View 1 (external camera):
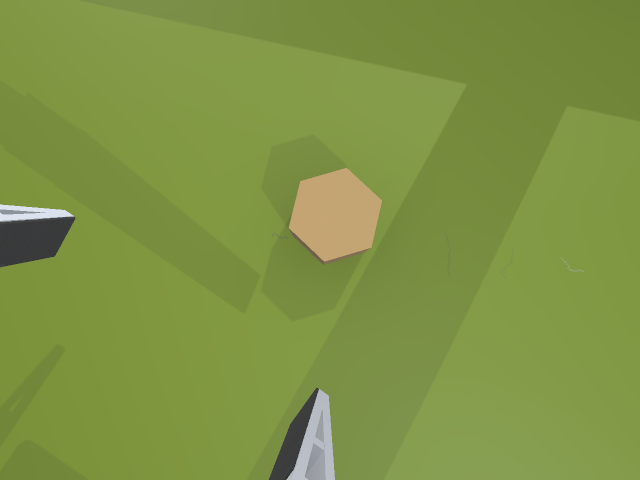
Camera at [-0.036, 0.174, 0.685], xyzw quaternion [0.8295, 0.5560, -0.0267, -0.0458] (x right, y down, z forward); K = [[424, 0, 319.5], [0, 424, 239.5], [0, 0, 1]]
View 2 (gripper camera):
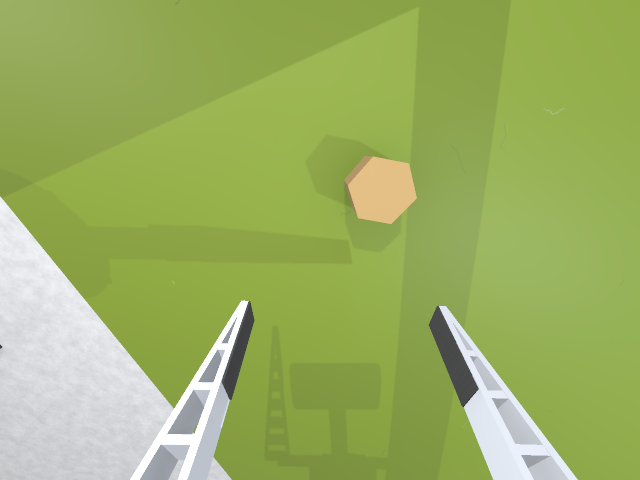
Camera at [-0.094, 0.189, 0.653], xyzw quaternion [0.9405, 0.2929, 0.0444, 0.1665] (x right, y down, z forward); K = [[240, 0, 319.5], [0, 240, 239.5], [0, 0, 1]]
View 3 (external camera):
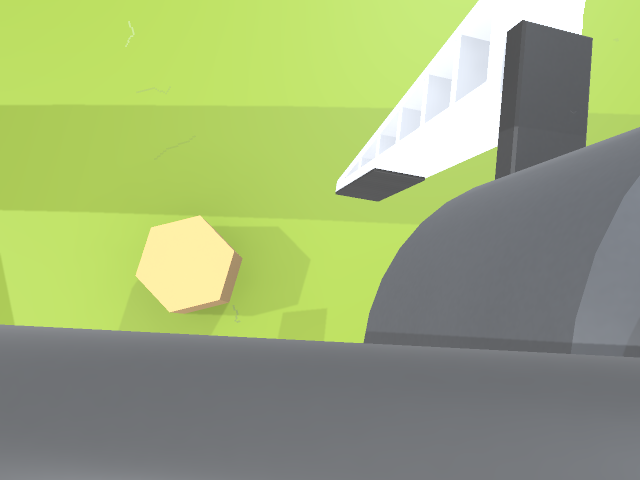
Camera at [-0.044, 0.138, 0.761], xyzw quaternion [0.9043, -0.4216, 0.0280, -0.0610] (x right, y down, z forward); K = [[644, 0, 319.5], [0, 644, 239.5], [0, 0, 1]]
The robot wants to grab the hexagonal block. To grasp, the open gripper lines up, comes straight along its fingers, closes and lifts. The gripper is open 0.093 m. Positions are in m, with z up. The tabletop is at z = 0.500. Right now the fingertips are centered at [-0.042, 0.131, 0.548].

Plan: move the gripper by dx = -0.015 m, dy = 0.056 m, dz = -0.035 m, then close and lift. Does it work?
Yes.
